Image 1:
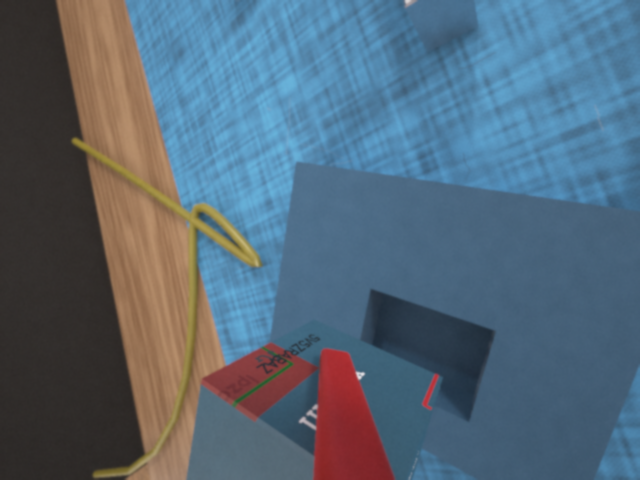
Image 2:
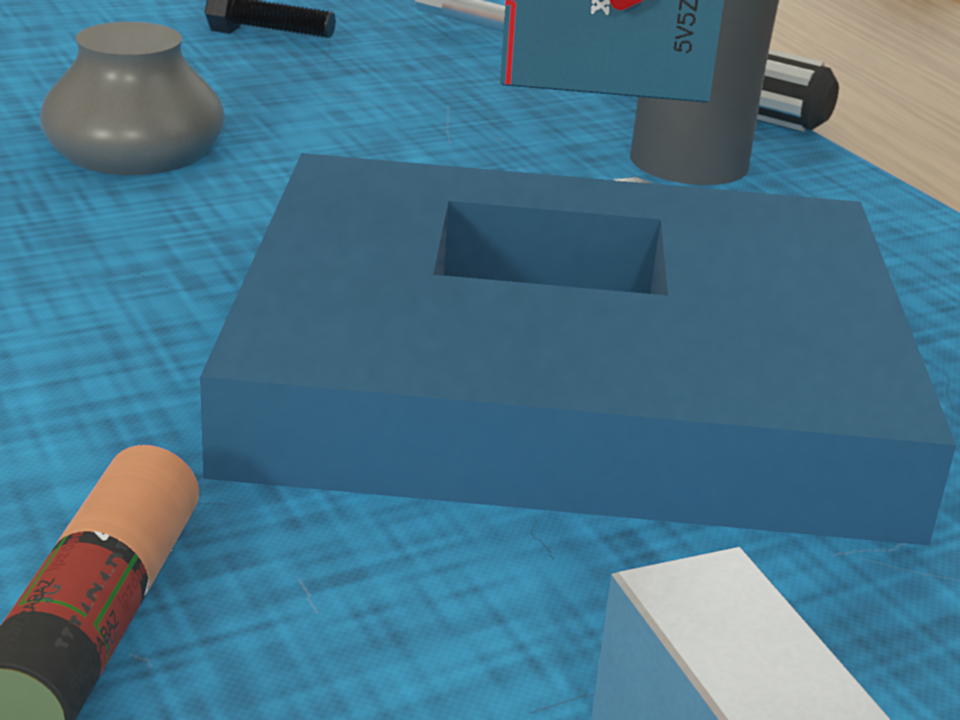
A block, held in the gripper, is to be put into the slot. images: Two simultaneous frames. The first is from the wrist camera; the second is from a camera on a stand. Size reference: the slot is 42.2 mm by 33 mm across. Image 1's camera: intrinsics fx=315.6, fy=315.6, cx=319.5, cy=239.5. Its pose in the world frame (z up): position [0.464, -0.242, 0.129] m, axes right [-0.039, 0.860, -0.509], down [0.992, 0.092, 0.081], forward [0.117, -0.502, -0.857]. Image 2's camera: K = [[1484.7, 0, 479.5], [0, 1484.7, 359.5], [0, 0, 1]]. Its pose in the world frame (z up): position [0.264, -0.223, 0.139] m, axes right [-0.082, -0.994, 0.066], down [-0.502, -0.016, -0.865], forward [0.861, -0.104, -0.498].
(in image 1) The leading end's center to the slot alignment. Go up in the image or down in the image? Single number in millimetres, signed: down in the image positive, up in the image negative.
2.4
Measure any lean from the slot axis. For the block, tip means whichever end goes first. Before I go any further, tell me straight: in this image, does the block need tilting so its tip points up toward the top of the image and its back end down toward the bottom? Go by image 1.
Yes
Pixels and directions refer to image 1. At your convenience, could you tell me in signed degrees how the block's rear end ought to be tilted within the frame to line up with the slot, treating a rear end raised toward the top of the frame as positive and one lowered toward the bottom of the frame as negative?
-2°
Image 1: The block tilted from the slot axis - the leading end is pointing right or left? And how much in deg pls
Left, 1°
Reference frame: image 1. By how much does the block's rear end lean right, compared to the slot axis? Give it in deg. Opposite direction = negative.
1
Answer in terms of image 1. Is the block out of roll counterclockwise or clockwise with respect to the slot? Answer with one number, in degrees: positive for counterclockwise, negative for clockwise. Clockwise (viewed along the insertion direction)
-1
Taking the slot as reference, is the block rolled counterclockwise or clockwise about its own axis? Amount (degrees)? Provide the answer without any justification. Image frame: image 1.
Clockwise, 1°
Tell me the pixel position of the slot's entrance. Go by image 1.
(416, 351)
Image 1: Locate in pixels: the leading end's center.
(361, 389)
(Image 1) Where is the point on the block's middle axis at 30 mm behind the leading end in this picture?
(298, 466)
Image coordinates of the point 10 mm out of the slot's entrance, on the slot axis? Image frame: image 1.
(409, 363)
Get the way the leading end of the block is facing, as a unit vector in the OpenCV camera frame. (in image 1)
[0.49, -0.05, 0.87]
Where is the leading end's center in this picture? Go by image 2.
(605, 67)
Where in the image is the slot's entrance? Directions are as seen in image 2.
(552, 245)
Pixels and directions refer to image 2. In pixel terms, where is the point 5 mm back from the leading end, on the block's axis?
(608, 40)
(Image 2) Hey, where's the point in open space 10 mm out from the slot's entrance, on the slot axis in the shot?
(557, 196)
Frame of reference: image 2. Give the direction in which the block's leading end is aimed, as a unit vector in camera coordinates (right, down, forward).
[-0.05, 0.85, 0.53]
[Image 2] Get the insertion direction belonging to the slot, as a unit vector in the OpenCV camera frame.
[-0.07, 0.86, 0.50]
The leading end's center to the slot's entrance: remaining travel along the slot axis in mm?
35.8 mm
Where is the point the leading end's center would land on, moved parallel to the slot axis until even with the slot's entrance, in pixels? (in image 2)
(584, 251)
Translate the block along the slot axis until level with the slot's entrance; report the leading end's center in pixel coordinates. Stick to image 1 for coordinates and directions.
(400, 341)
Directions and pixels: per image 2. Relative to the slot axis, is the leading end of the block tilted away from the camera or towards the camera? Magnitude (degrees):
Away, 2°
